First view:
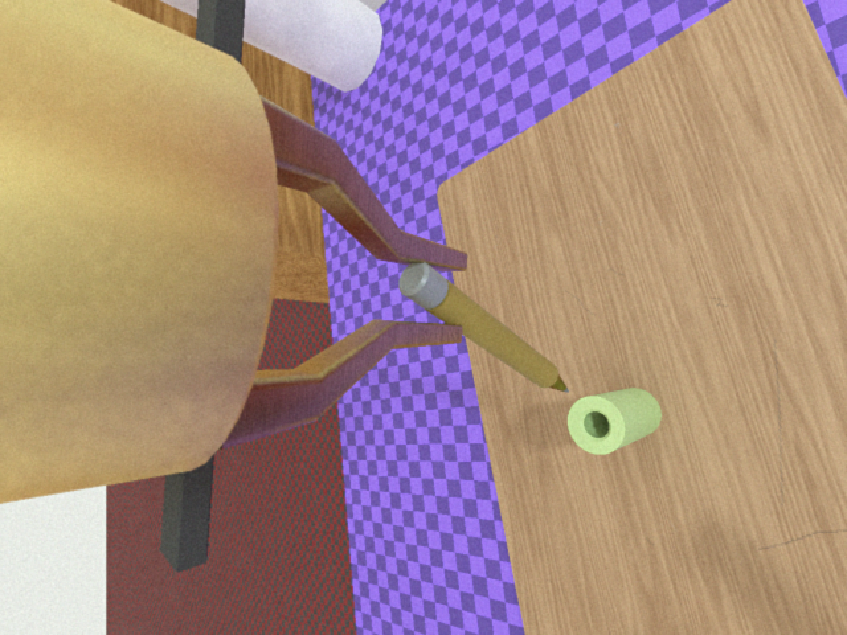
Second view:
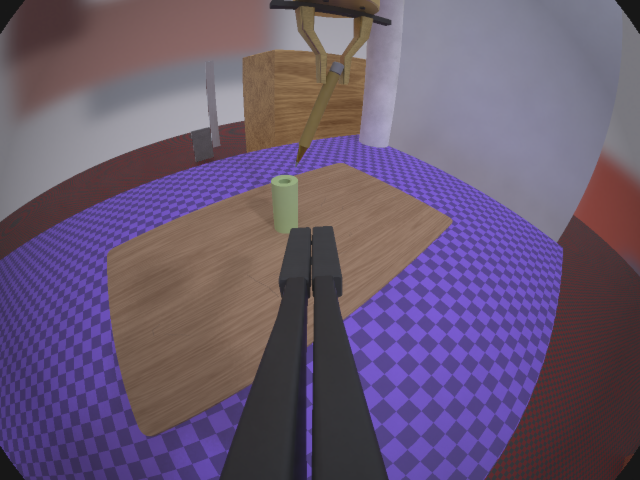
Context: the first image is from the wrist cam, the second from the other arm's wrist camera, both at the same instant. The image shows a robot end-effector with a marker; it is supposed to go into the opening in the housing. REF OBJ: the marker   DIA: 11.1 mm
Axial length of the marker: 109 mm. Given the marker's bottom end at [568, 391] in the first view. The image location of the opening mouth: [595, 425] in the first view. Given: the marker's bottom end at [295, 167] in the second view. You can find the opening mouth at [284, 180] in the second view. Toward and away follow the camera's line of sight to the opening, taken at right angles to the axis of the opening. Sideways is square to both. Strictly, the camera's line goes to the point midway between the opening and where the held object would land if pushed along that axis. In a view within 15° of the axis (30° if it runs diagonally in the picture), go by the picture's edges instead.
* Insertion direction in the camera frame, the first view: [0.67, 0.05, 0.74]
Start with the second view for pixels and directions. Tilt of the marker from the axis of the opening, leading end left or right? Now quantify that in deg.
Left, 20 degrees
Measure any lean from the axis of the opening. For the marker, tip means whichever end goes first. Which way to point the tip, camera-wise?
Away from the camera.
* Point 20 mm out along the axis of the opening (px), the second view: [284, 160]
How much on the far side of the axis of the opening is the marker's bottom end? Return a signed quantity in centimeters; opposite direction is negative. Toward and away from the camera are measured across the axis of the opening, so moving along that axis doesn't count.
+1.33
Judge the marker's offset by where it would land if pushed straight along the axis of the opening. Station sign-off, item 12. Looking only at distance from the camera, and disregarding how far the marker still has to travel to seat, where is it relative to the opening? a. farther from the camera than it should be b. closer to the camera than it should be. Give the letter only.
a
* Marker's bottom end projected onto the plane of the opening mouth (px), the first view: [575, 390]
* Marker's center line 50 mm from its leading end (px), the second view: [314, 119]
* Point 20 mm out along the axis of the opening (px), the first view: [575, 431]
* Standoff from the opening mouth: 0.76 cm
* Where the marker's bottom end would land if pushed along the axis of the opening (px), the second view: [295, 174]
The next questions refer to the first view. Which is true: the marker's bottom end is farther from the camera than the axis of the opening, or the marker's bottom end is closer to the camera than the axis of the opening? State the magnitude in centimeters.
Farther, 0.38 cm
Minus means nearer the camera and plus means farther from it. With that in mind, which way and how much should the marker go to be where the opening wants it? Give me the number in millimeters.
-3.8 mm
